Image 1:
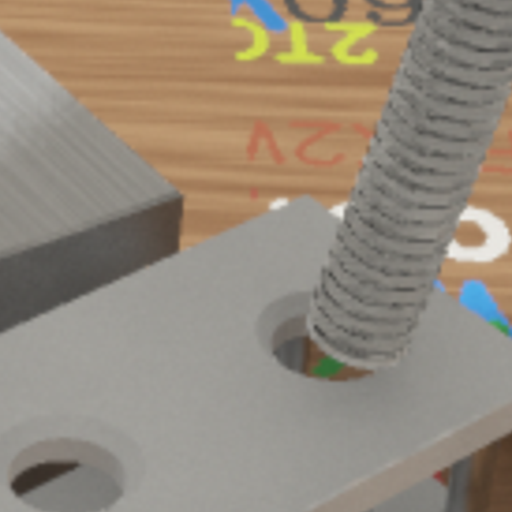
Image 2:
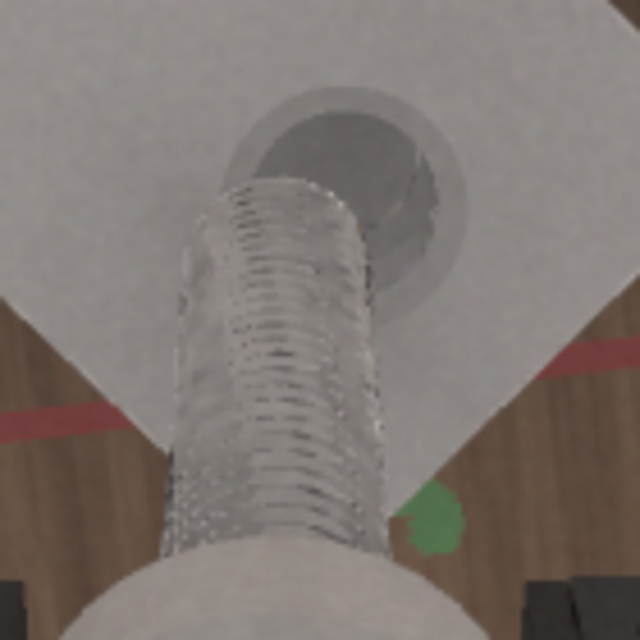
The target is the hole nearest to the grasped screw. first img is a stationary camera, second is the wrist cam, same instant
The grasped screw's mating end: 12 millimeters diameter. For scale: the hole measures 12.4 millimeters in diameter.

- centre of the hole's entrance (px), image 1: (328, 334)
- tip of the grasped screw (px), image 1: (355, 335)
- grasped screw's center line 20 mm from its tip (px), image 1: (411, 191)
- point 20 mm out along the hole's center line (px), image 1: (348, 186)
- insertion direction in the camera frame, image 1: [-0.07, 0.83, 0.56]
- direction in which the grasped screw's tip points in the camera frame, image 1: [-0.25, 0.79, 0.56]
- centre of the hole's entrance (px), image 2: (344, 209)
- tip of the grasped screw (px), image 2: (277, 261)
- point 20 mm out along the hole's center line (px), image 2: (351, 260)
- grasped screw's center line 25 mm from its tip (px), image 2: (276, 411)
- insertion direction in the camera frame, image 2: [0.00, -0.24, 0.97]
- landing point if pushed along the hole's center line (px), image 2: (277, 252)
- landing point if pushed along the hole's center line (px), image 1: (352, 361)
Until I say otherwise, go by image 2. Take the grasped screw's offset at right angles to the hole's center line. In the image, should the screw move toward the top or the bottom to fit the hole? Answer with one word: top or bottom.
top
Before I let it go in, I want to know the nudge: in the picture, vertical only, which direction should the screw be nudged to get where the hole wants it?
Up
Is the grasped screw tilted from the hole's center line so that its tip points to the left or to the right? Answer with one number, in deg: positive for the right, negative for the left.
0
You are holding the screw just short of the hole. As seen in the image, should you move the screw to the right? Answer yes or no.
Yes
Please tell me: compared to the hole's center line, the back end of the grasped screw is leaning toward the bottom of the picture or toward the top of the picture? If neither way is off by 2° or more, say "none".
down
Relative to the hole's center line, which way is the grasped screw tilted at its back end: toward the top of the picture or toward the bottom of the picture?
down
